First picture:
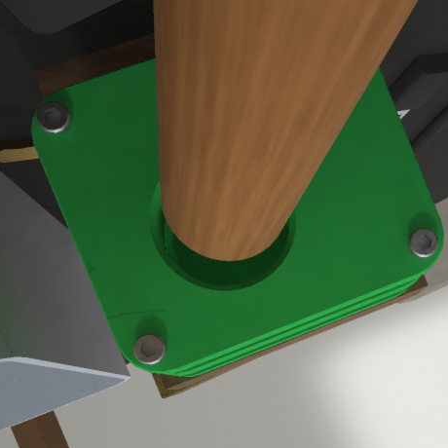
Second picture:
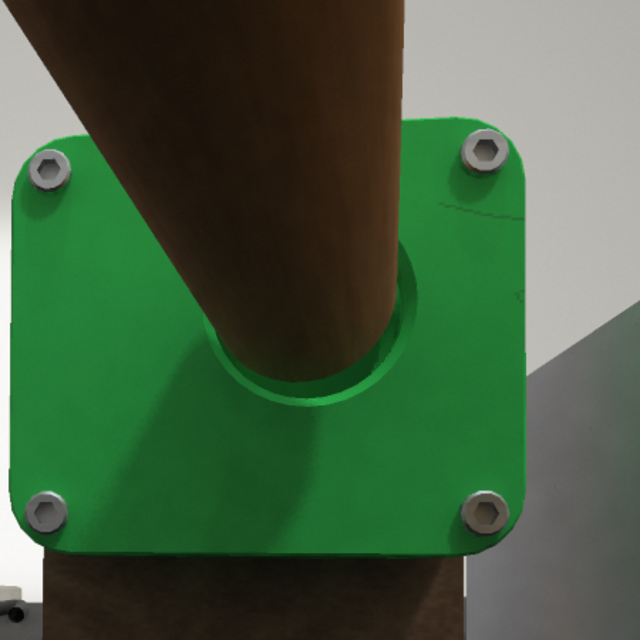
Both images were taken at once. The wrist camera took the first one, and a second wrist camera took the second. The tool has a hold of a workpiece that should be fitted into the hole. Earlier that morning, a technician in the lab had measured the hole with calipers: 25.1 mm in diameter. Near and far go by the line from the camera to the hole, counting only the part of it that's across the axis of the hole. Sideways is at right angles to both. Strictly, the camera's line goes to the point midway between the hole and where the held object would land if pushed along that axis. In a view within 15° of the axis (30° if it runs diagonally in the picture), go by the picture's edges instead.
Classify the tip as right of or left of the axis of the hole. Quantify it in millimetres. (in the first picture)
right, 1.2 mm

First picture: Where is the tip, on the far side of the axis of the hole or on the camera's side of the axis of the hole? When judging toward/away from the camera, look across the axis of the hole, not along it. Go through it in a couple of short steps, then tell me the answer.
The first picture: tip at (224, 203), hole at (223, 218)
The second picture: tip at (303, 297), hole at (308, 301)
Let g be the gap along the axis, d the offset away from the first picture's camera, and s the offset to the right in the first picture
s ≈ 1.2 mm
In the first picture it looks 2.5 mm out along the axis: 0.28 g + 0.96 d - 0.02 s = 2.5
In the second picture it looks 0.2 mm out along the axis: 0.29 g - 0.9 d - 0.33 s = 0.2
Solving: g = 5.4 mm, d = 1.1 mm
Answer: far side

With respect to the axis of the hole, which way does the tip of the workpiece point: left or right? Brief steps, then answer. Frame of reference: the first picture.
Tip at (224, 203)
50 mm back along its center line: (263, 55)
If it were straight, that would be at (173, 65)
The difference has a component of 87.8 px right
At about 9.34 px/mm, that's 87.8 / 9.34 = 9.4 mm
Its rear end leans asin(9.4 / 50) = 11° that way, so its tip points left
Answer: left

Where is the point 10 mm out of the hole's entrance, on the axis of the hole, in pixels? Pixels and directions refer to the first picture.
(217, 203)

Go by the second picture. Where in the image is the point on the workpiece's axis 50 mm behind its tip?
(245, 92)

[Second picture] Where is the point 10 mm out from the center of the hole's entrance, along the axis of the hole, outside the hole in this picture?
(317, 278)

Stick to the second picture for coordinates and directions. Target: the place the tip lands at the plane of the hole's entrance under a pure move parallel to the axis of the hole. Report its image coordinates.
(298, 309)

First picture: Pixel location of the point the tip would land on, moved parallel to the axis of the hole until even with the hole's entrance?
(227, 211)
